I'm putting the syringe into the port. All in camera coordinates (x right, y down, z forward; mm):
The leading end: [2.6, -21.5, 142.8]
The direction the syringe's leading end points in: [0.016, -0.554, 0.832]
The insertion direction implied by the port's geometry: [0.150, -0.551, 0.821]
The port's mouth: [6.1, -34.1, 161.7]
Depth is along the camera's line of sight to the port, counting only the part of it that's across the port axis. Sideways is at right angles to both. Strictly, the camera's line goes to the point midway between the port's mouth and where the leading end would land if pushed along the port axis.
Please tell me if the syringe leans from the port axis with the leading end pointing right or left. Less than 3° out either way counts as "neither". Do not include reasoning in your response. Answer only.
left
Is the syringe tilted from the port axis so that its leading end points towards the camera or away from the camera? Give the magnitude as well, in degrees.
2° away
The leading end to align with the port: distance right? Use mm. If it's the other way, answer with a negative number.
0.0
